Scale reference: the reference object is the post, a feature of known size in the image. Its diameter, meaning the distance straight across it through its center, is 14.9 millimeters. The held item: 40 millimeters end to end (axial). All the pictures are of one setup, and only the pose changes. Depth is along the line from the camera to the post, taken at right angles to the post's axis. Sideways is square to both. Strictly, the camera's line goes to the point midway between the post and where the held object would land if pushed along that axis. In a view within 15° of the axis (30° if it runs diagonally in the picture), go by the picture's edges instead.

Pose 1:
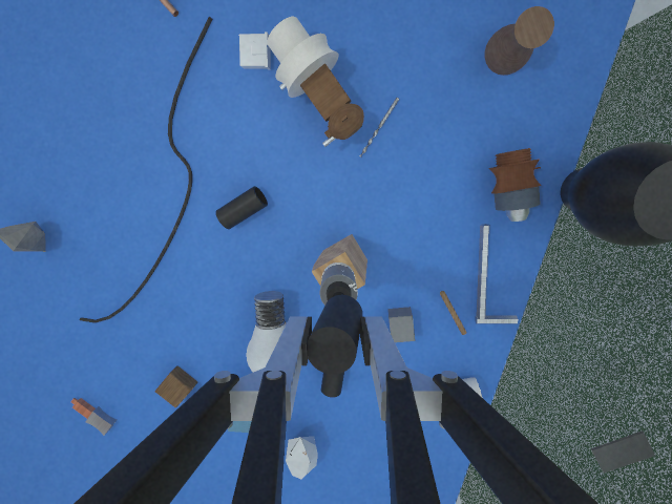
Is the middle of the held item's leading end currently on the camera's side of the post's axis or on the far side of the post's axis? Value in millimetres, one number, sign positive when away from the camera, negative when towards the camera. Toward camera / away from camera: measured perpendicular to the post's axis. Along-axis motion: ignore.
0.6
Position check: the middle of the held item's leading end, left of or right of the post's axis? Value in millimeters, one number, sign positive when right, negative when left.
1.8
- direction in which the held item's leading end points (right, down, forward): [0.13, -0.19, 0.97]

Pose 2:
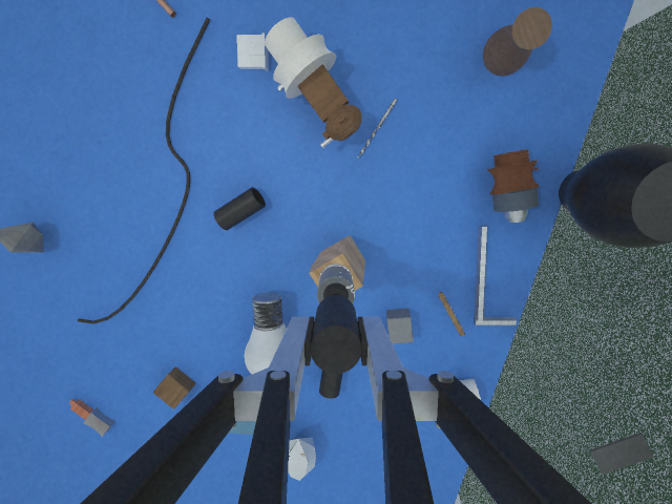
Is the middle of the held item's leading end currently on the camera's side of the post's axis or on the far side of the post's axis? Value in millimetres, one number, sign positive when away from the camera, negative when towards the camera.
0.0
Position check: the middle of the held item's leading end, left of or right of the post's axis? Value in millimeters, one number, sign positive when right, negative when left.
0.0
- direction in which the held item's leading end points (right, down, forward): [0.00, -0.17, 0.99]

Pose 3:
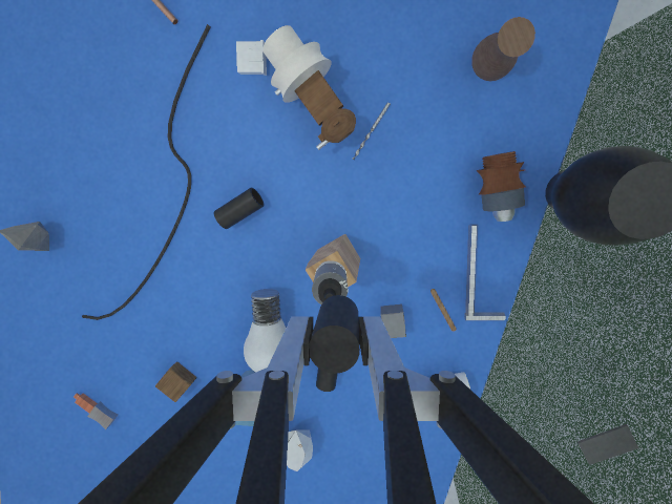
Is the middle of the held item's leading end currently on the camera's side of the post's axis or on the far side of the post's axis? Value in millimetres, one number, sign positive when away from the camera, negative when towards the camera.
-0.2
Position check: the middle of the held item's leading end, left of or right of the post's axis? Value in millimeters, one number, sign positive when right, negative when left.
5.2
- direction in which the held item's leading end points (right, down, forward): [0.05, -0.17, 0.98]

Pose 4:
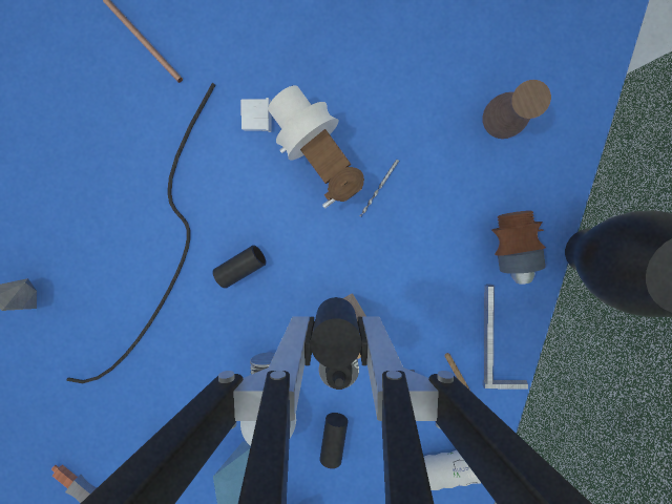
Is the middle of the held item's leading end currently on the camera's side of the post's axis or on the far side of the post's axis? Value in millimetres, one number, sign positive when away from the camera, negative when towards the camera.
-34.9
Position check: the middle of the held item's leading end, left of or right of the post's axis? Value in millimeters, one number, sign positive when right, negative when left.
-1.2
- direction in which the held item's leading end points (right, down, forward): [0.00, -0.07, 1.00]

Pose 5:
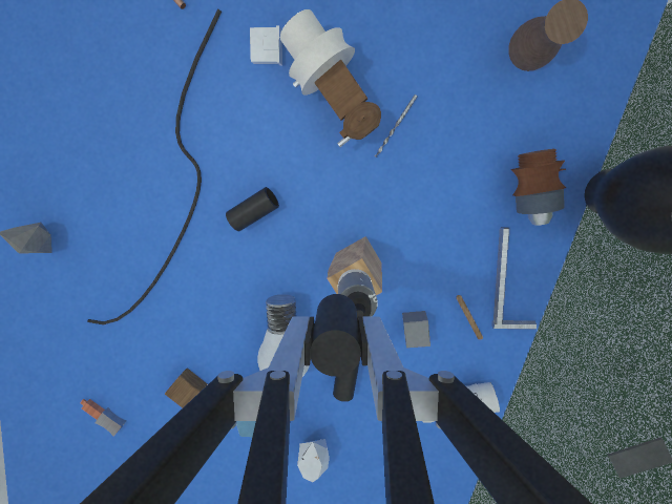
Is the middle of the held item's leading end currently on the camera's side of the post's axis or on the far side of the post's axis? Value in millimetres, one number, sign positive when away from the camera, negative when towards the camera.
-5.3
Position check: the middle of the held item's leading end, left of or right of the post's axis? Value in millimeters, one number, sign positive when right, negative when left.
-11.5
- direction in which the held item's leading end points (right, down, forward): [0.02, -0.23, 0.97]

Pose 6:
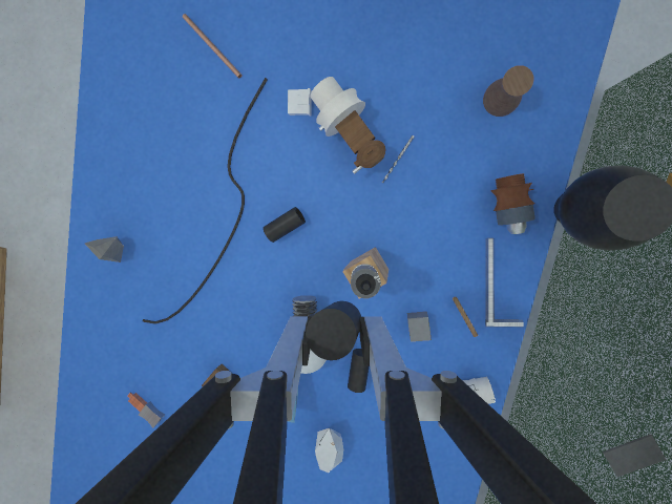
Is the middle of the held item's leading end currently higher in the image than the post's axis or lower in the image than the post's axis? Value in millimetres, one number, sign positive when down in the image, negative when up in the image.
6.1
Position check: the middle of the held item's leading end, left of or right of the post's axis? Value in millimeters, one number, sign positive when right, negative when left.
-13.6
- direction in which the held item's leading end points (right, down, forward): [0.13, 0.07, 0.99]

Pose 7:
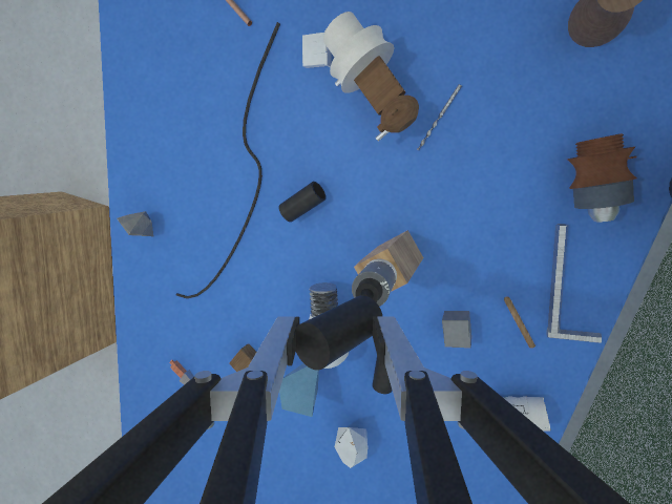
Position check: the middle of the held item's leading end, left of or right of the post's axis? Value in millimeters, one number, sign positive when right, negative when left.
5.0
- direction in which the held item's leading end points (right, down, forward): [0.62, -0.18, 0.77]

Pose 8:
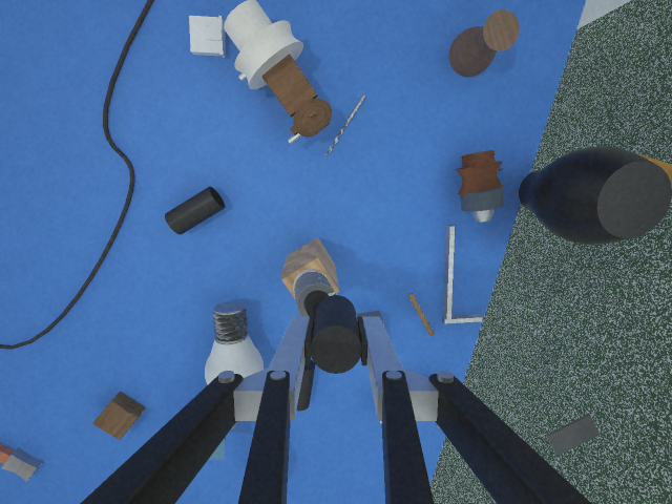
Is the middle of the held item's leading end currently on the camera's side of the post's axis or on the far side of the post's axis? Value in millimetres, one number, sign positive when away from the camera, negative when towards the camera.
2.9
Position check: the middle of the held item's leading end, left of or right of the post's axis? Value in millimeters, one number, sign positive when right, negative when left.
6.7
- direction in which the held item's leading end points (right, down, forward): [0.00, -0.17, 0.99]
